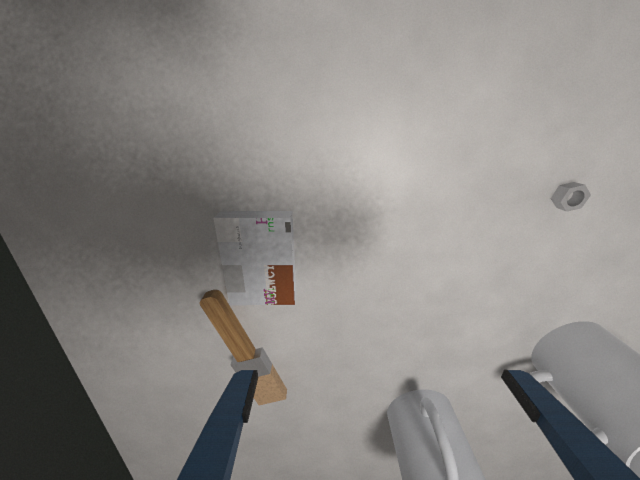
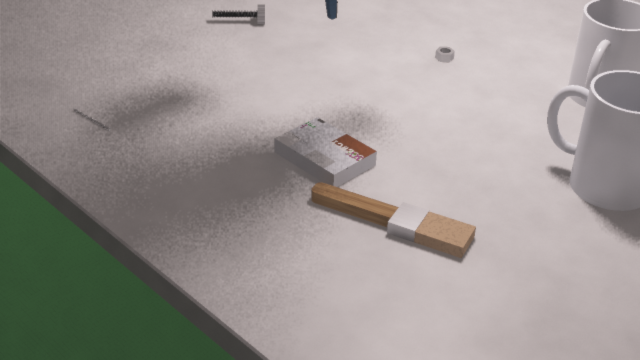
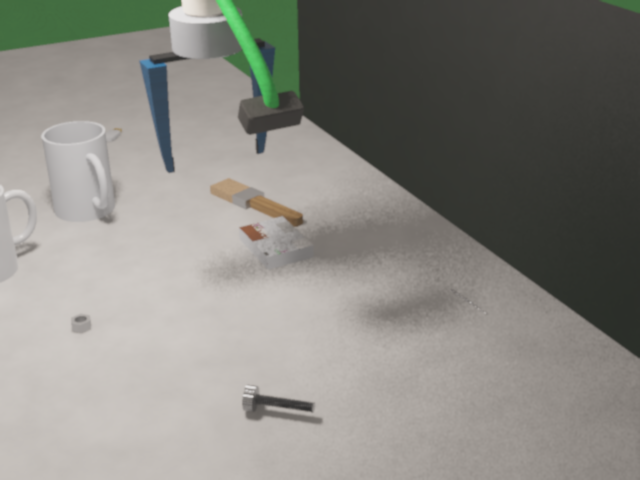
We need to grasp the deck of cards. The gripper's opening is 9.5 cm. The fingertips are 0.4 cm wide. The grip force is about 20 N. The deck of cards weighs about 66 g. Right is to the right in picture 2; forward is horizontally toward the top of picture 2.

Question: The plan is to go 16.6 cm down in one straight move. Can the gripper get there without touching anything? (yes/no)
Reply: no
